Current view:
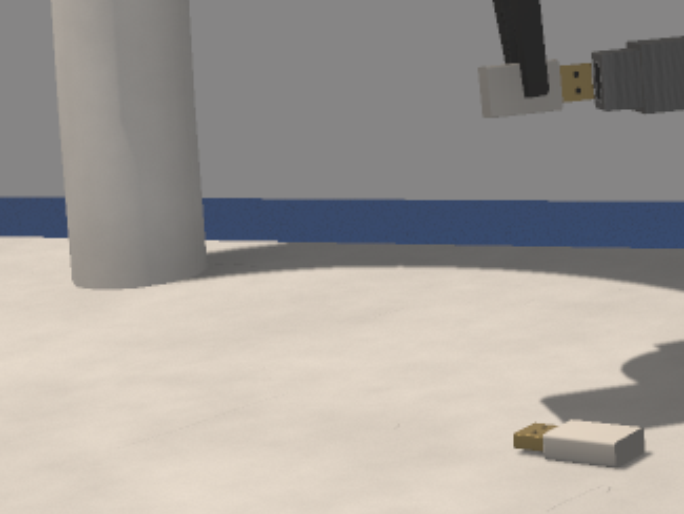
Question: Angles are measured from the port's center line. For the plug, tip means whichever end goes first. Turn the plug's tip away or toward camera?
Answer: toward
